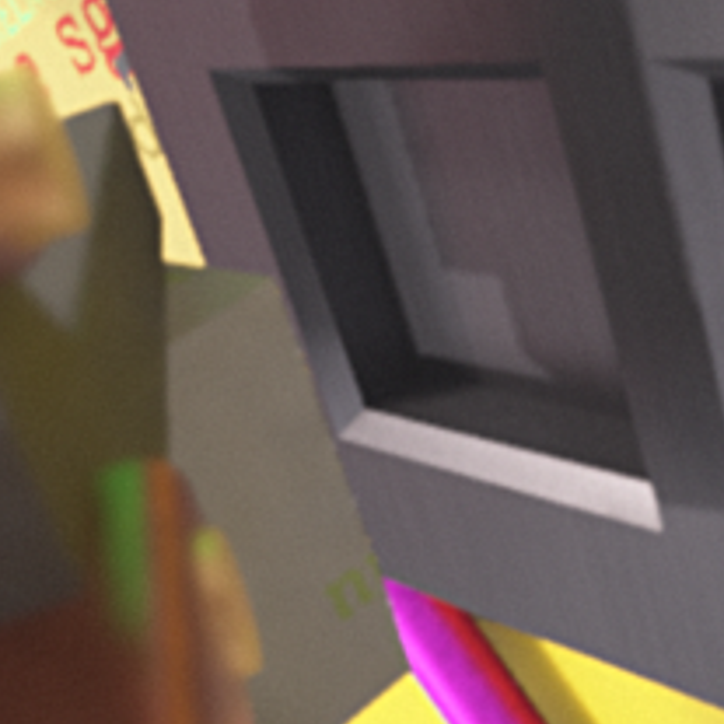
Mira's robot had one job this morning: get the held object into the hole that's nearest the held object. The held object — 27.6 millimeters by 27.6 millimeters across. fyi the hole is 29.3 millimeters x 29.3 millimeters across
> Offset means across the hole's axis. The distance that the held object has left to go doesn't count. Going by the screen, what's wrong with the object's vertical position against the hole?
It's low
